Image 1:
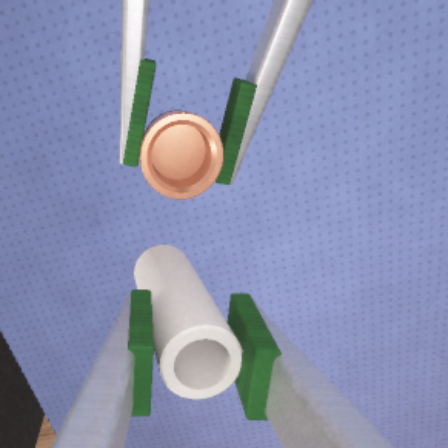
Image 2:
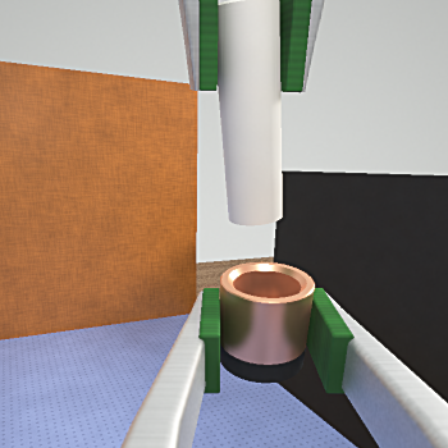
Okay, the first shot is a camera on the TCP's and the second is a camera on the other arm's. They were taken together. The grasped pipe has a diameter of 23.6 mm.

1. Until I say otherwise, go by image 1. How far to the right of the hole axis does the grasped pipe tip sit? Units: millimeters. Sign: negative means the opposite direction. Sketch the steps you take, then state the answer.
Leading end at [162, 272], hole at [181, 157]
Gap along the axis ≈ 9.2 mm
Pushed straight in, it lands at [161, 265]
Its miss has a component of 18.0 px to the left
Scale that way ≈ 2.42 px/mm
Offset = 18.0 / 2.42 = 7.4 mm
=> -7.4
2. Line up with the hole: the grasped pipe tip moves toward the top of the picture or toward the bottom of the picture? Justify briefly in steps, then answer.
Leading end at [162, 272], hole at [181, 157]
Gap along the axis ≈ 9.2 mm
Pushed straight in, it lands at [161, 265]
Its miss has a component of 107.6 px toward the bottom of the picture
Scale that way ≈ 2.41 px/mm
Offset = 107.6 / 2.41 = 44.6 mm
=> up
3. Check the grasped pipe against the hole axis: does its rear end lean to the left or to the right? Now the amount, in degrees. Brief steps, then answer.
Leading end at [162, 272]
50 mm back along its center line: [184, 323]
If it were straight, that would be at [167, 322]
The difference has a component of 16.9 px to the right
At about 3.1 px/mm, that's 16.9 / 3.1 = 5.5 mm
Its rear end leans asin(5.5 / 50) = 6° that way, so its leading end points to the left
=> right, 6 degrees
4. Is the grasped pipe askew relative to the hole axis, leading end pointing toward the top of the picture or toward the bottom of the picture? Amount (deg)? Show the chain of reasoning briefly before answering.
Leading end at [162, 272]
50 mm back along its center line: [184, 323]
If it were straight, that would be at [167, 322]
The difference has a component of 1.3 px toward the bottom of the picture
At about 2.81 px/mm, that's 1.3 / 2.81 = 0.5 mm
Its rear end leans asin(0.5 / 50) = 1° that way, so its leading end points toward the top of the picture
=> up, 1 degree
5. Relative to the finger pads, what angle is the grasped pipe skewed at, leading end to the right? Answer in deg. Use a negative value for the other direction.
-6
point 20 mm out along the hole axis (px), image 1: [185, 163]
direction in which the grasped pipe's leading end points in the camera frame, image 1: [-0.11, -0.41, 0.90]
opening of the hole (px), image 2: [267, 279]
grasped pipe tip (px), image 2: [255, 216]
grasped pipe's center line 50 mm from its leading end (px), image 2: [249, 88]
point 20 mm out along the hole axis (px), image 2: [271, 224]
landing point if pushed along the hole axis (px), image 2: [254, 236]
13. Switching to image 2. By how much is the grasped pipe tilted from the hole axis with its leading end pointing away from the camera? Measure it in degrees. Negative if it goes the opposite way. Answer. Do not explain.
1
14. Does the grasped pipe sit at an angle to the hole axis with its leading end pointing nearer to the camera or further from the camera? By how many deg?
further, 1 degree
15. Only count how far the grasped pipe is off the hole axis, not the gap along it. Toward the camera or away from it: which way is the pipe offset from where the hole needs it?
Away
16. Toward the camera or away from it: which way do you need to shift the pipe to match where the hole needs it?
Toward
